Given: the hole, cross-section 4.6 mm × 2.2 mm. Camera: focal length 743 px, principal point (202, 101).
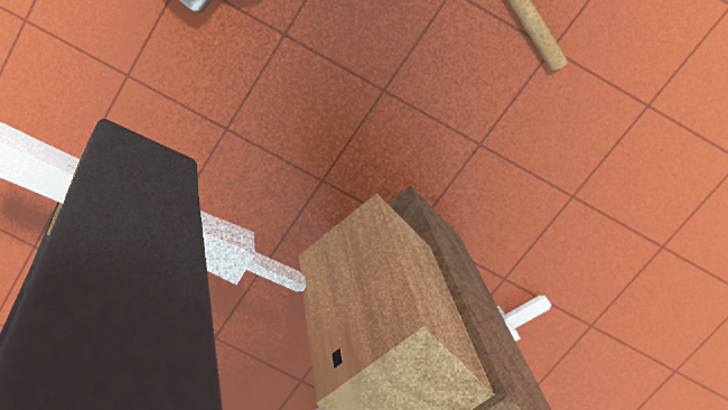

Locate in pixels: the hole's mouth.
(337, 358)

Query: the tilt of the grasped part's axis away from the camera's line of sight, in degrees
68.7°

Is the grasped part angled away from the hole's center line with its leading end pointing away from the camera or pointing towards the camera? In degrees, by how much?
Towards, 4.2°

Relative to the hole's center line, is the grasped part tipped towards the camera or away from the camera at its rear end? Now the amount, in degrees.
Away, 4.2°

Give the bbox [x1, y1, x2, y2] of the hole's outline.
[331, 347, 342, 368]

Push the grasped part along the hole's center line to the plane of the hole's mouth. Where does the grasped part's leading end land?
(353, 330)

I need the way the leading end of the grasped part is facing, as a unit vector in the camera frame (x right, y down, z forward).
[0.89, 0.42, 0.15]

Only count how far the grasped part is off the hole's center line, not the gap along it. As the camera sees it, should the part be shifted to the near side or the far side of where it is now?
the near side

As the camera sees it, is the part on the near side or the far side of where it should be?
the far side

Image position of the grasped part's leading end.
(304, 284)
